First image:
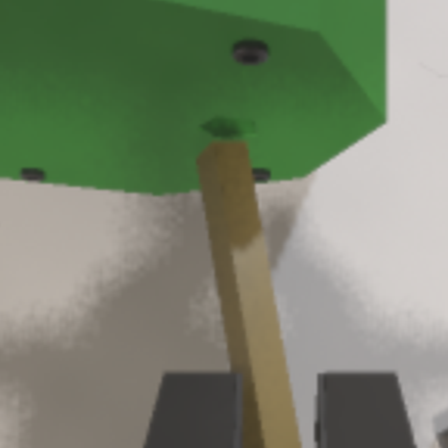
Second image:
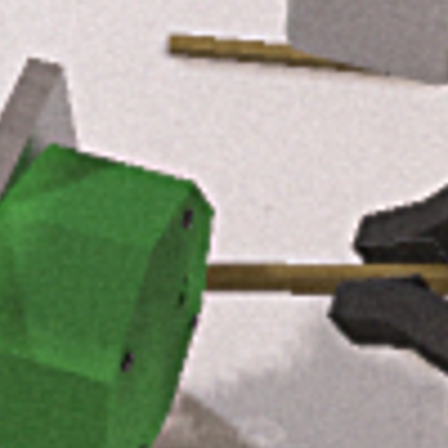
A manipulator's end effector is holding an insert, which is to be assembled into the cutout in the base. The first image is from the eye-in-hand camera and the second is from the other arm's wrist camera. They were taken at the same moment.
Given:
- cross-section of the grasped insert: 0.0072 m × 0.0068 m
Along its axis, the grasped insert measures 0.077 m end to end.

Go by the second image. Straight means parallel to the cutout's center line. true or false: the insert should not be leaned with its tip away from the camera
true
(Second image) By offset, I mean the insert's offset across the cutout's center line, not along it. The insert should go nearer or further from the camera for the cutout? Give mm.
Further, 7.7 mm.
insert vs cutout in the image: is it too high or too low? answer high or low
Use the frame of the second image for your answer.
high
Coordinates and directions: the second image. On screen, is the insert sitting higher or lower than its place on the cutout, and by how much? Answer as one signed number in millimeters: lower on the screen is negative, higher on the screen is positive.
+4.2 mm
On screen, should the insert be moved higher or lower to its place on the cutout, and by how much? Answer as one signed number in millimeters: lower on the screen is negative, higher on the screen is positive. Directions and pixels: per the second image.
-4.2 mm
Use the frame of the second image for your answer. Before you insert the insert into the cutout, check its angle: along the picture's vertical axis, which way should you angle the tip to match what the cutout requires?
Up
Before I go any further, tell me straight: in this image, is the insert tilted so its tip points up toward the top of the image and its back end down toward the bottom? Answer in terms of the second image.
No
